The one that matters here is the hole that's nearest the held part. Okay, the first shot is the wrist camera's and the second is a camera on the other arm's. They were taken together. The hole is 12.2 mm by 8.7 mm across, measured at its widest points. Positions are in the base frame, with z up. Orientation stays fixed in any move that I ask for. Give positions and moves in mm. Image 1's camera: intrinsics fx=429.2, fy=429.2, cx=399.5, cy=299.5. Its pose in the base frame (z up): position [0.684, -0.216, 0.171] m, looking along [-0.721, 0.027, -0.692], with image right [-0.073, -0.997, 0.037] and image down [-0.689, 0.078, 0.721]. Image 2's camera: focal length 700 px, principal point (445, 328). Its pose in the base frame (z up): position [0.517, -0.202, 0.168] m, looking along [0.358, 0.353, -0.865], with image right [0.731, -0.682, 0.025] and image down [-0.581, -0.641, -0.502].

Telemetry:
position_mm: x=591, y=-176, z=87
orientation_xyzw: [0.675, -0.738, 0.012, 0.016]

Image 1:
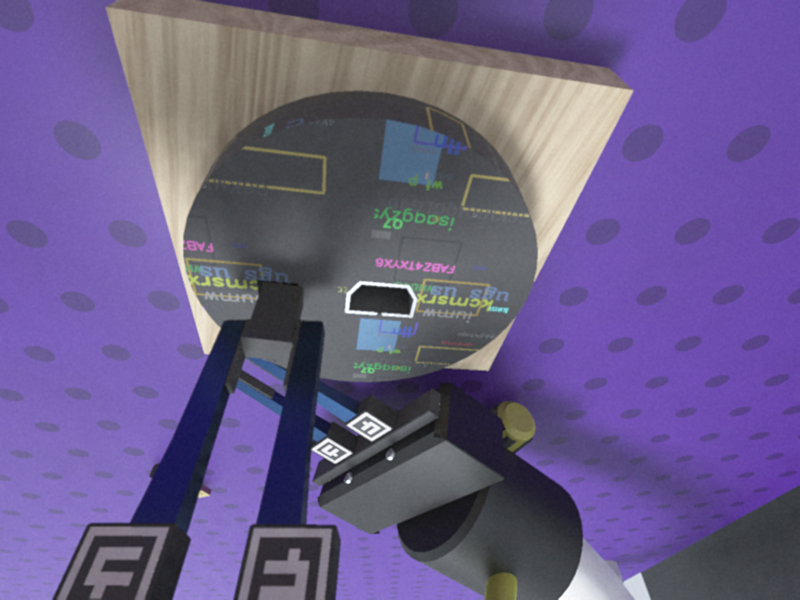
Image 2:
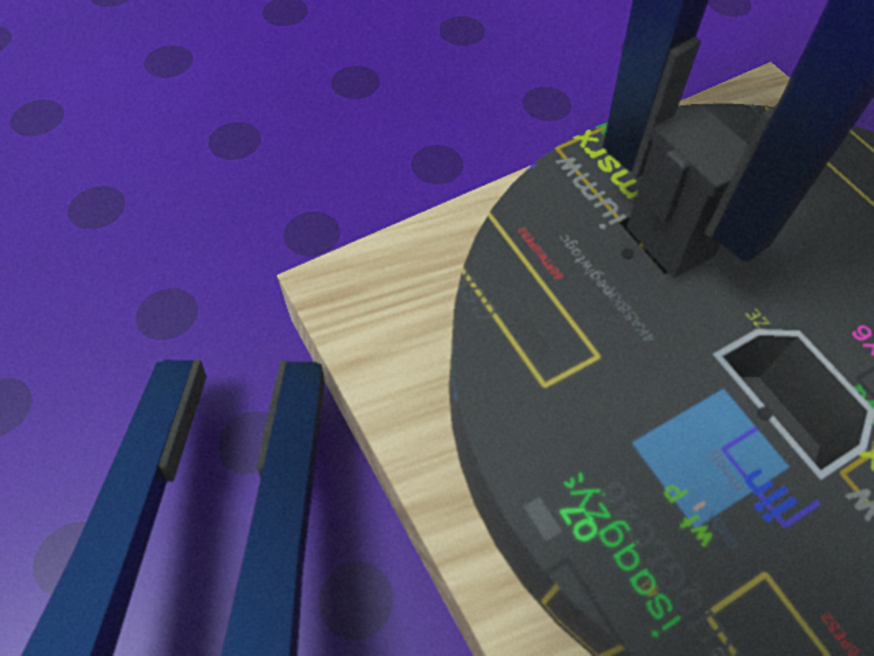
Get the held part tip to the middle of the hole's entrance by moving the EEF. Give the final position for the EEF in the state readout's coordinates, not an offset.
x=591, y=-174, z=86
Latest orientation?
[0.675, -0.738, 0.012, 0.016]
